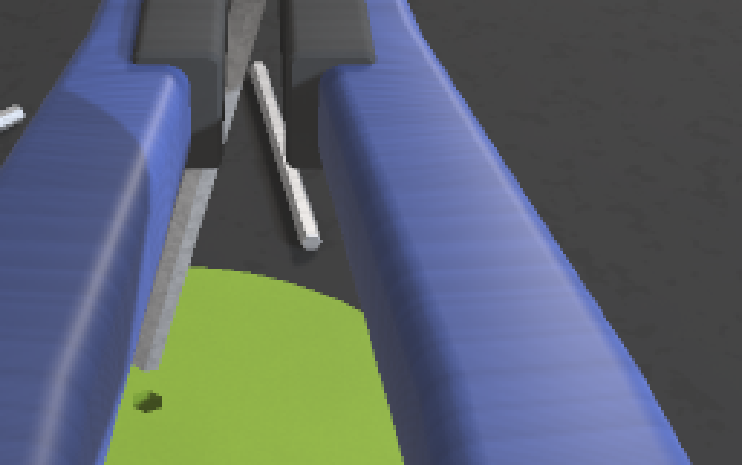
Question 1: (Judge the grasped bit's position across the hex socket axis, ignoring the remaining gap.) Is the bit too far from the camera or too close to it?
Too close to the camera, by 1.9 mm.
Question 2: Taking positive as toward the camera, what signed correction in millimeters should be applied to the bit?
-1.9 mm
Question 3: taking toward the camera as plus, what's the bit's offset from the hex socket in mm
+1.9 mm
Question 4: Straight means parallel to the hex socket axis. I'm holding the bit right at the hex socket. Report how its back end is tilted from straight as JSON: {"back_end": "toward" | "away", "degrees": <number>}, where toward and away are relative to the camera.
{"back_end": "toward", "degrees": 4}
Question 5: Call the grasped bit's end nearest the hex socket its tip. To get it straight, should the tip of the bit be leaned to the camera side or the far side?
Lean it 4° to the camera side.
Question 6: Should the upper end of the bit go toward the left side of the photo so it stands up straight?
Yes
